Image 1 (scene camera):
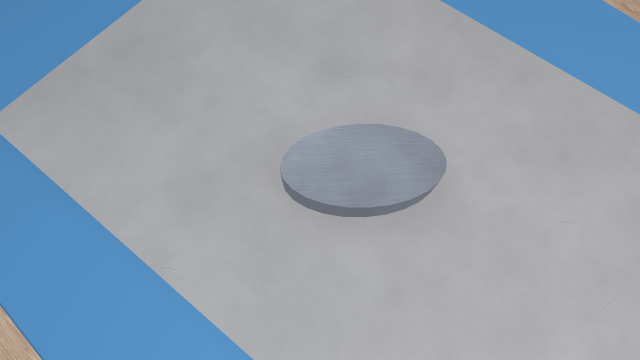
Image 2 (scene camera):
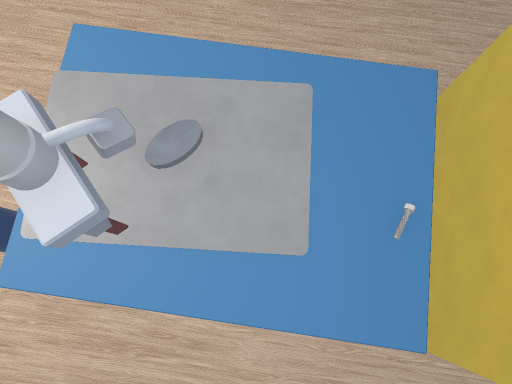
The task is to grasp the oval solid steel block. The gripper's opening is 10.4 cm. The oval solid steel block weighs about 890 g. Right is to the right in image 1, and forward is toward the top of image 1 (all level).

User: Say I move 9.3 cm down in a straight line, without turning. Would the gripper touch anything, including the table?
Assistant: No.
